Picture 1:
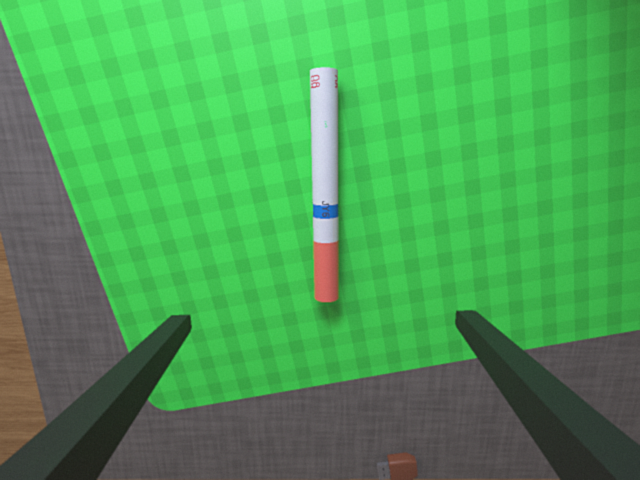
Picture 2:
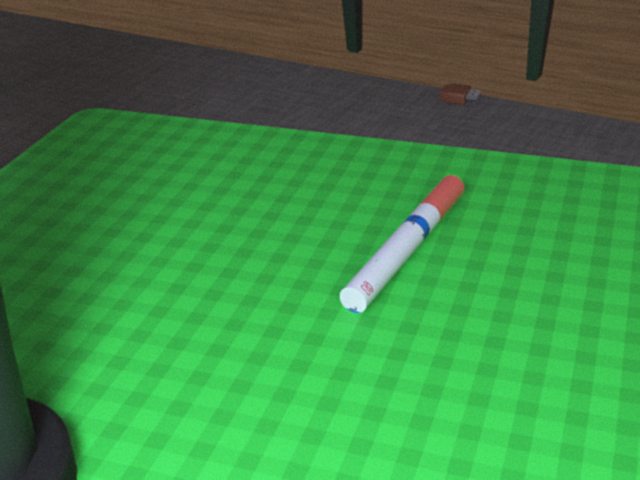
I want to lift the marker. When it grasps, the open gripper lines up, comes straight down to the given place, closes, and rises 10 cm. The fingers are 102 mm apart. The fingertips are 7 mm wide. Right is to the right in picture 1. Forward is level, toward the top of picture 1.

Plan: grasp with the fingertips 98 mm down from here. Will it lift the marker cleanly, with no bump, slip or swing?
Yes.
